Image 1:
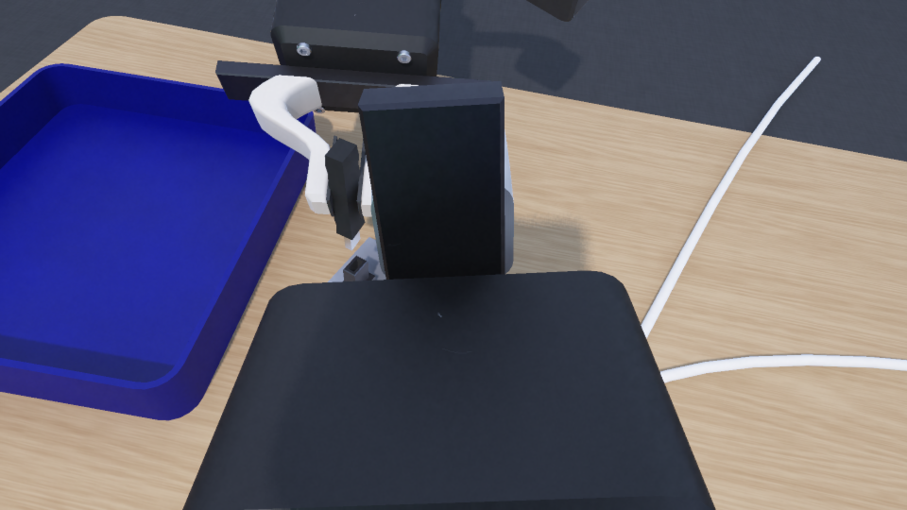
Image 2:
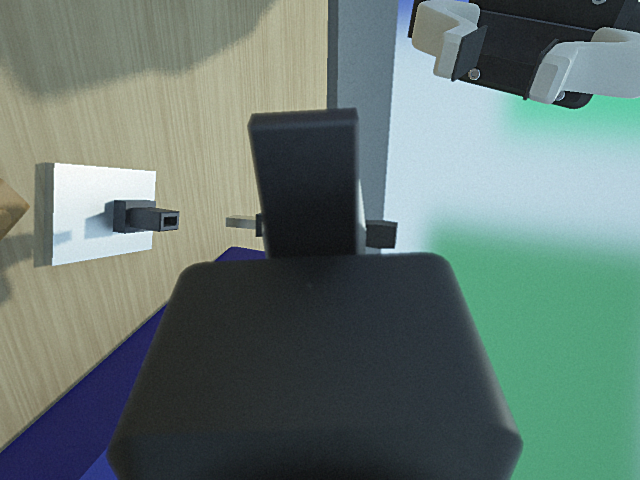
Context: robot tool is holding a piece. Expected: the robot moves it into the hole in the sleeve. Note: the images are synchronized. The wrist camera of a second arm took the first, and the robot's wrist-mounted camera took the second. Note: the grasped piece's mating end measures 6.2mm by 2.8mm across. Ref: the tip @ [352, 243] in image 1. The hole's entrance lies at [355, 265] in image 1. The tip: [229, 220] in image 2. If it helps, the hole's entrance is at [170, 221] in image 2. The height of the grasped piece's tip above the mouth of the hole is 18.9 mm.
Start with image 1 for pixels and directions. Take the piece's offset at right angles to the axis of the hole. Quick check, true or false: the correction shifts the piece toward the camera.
False

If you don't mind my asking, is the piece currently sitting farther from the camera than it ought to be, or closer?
closer

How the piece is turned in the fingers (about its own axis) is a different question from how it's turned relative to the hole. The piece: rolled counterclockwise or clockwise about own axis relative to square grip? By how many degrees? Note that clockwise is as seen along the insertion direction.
25° clockwise

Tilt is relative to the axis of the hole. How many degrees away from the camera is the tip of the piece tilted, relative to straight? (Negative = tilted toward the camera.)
6°

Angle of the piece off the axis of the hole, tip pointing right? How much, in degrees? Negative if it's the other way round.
1
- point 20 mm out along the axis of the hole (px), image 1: [352, 233]
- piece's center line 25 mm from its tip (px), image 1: [347, 202]
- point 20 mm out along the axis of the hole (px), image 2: [226, 230]
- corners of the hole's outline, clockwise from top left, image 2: [163, 217], [177, 216], [176, 225], [163, 226]
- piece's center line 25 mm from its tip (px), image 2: [308, 227]
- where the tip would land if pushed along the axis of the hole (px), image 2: [178, 212]
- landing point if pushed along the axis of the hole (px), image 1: [355, 273]
